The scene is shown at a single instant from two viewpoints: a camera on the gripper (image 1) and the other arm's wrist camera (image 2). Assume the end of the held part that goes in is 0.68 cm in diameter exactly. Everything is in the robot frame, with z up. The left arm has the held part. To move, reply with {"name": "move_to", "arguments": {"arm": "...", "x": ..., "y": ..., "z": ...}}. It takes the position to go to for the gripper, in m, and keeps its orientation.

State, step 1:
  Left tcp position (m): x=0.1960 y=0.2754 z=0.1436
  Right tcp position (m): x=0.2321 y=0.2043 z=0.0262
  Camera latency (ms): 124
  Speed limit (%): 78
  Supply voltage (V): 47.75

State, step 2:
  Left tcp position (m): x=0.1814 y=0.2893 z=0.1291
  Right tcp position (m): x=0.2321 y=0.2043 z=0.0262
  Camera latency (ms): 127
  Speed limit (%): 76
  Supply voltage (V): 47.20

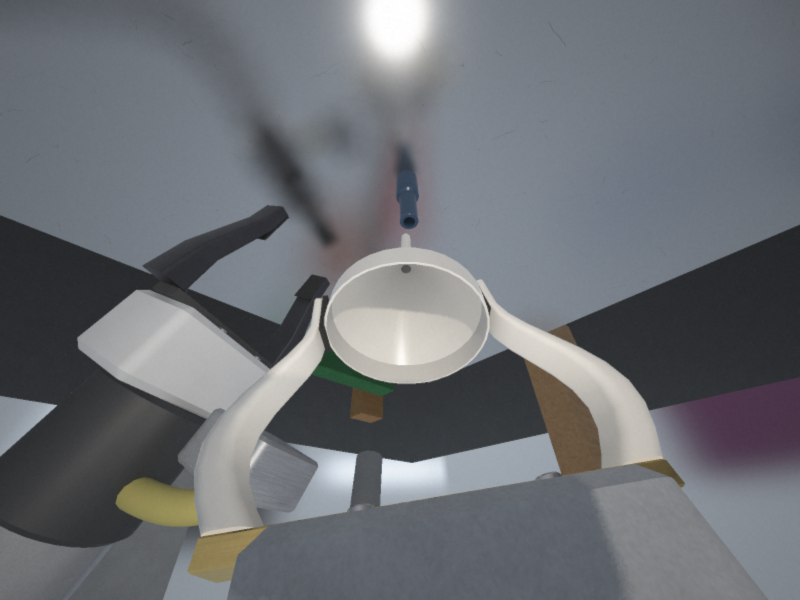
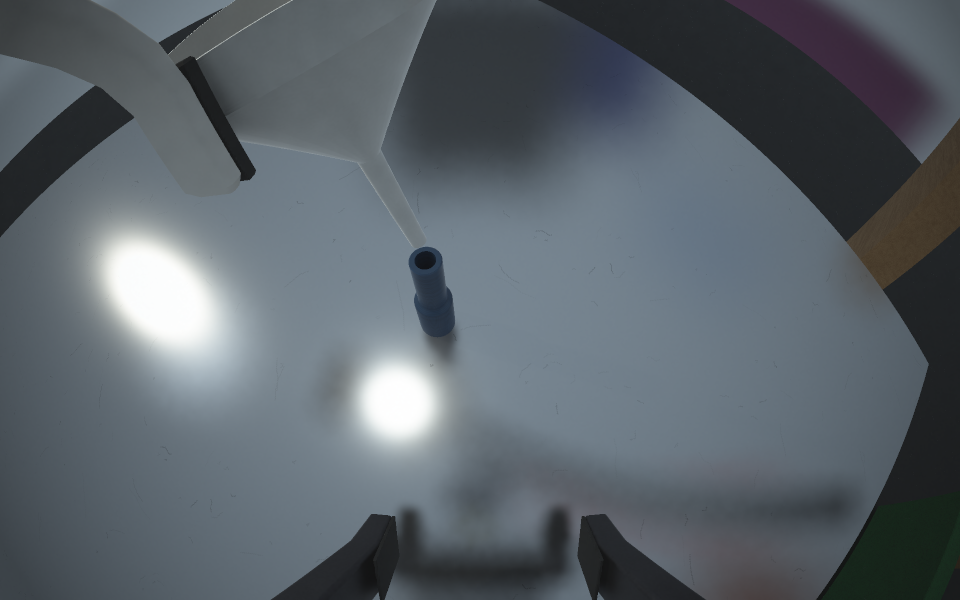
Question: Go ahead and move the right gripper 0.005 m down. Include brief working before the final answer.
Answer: Now at x=0.2321 y=0.2043 z=0.0262
Move by x=0.0000 y=0.0000 z=-0.0050
x: 0.2321 + 0.0000 = 0.2321
y: 0.2043 + 0.0000 = 0.2043
z: 0.0262 - 0.0050 = 0.0212
Answer: {"name": "move_to", "arguments": {"arm": "right", "x": 0.2321, "y": 0.2043, "z": 0.0212}}

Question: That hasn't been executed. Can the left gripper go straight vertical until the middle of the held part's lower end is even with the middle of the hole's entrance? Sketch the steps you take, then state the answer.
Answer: Now at x=0.1814 y=0.2893 z=0.1291
Move by x=0.0000 y=0.0000 z=-0.0156
x: 0.1814 + 0.0000 = 0.1814
y: 0.2893 + 0.0000 = 0.2893
z: 0.1291 - 0.0156 = 0.1135
Answer: {"name": "move_to", "arguments": {"arm": "left", "x": 0.1814, "y": 0.2893, "z": 0.1135}}
